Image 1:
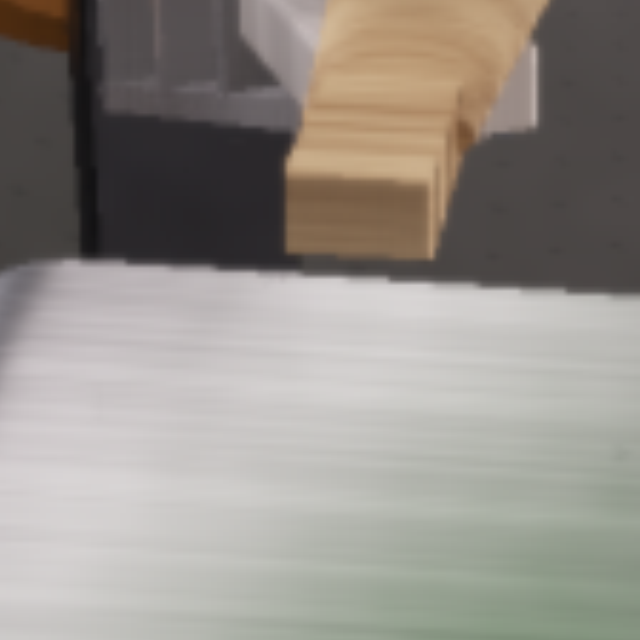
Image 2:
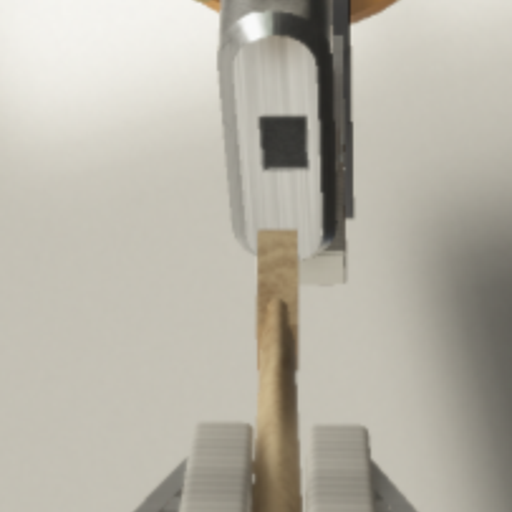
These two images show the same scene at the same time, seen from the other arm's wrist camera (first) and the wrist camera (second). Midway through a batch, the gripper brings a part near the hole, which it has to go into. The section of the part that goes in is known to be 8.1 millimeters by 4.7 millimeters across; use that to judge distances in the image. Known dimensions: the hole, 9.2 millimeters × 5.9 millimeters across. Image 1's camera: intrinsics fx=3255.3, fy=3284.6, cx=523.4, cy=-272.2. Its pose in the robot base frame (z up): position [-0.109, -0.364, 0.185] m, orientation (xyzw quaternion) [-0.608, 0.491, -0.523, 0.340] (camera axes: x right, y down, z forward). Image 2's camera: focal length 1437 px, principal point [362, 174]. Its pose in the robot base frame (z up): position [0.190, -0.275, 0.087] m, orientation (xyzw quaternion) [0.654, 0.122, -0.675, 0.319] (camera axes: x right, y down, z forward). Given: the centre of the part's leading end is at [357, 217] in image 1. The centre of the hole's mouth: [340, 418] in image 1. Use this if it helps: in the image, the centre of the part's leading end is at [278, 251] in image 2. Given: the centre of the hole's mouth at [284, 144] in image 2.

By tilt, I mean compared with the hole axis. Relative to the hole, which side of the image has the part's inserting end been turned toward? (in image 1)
Left
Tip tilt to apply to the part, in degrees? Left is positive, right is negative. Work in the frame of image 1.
-2°
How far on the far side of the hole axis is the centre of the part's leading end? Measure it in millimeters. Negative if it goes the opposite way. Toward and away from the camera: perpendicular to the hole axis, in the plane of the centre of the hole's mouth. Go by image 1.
-0.1
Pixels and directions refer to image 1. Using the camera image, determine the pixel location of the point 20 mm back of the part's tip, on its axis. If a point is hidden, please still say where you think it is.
[406, 82]
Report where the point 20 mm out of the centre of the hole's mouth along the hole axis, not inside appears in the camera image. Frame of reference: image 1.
[384, 242]
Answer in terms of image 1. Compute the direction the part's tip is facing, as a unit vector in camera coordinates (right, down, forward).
[-0.10, 0.26, -0.96]
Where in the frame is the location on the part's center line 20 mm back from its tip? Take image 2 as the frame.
[277, 383]
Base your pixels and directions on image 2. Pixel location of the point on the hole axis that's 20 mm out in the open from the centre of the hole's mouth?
[283, 250]
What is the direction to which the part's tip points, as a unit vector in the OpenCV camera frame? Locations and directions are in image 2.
[-0.04, -0.69, 0.72]
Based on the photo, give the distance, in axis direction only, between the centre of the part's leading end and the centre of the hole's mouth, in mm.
21.9
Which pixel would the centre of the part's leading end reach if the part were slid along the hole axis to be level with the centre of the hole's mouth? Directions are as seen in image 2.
[280, 134]
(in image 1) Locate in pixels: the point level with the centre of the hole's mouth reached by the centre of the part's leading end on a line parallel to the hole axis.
[306, 406]
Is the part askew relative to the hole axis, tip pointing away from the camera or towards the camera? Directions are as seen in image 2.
towards
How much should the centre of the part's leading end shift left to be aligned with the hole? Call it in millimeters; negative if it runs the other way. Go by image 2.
-0.6
